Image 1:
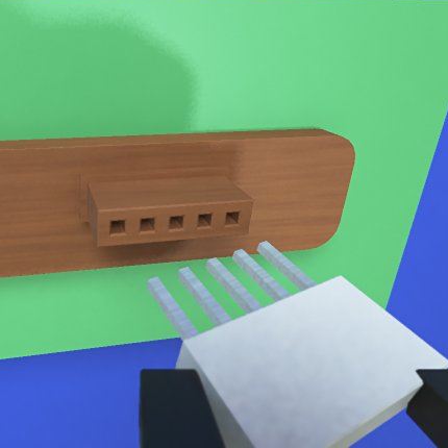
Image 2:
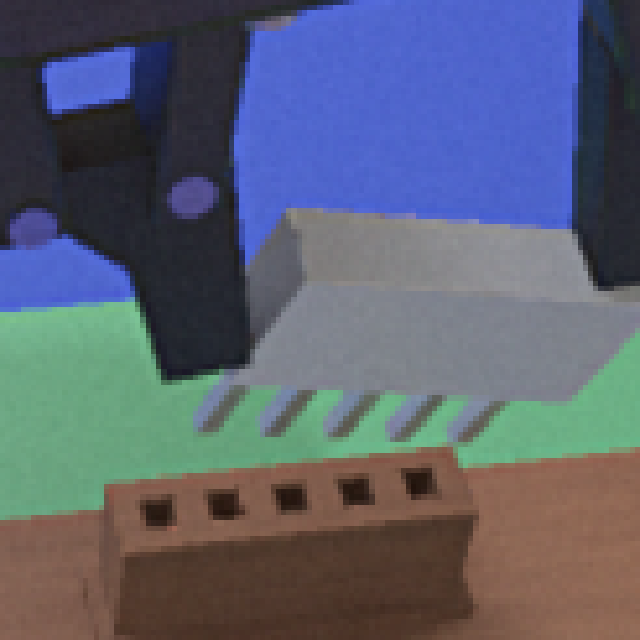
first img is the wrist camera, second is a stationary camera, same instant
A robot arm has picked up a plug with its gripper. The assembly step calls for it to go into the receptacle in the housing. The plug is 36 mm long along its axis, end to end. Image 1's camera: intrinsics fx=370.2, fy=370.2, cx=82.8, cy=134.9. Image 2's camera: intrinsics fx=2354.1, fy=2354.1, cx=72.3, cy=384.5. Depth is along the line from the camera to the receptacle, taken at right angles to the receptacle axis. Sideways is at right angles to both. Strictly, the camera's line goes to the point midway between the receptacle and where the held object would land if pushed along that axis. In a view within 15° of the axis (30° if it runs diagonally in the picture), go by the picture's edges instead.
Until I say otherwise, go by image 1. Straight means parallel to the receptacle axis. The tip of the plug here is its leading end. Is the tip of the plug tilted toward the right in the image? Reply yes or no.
no
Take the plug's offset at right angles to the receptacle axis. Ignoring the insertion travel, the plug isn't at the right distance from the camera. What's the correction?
Bring it closer to the camera.
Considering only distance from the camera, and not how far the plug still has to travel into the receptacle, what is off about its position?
It is too far from the camera
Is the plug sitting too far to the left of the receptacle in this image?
No
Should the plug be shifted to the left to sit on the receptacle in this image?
Yes
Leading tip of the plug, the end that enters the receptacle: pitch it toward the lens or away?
Away
